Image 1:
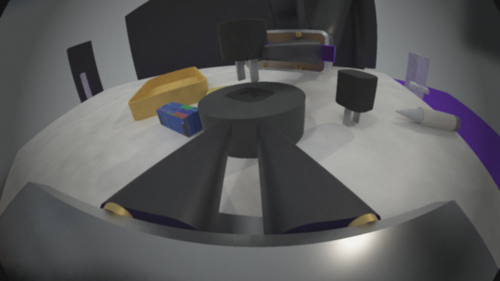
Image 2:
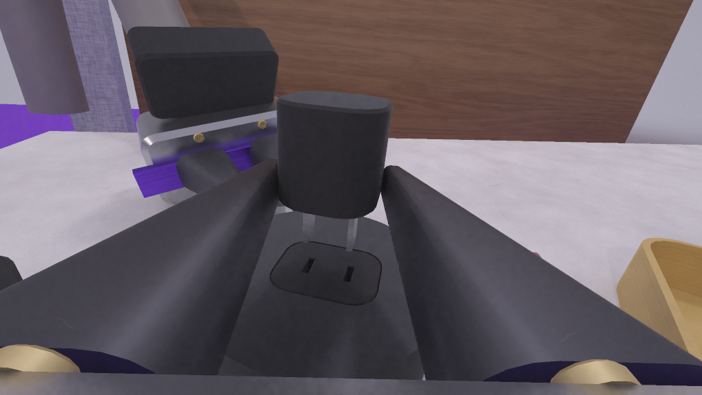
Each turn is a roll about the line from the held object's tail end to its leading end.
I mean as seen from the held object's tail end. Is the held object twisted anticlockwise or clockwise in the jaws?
clockwise
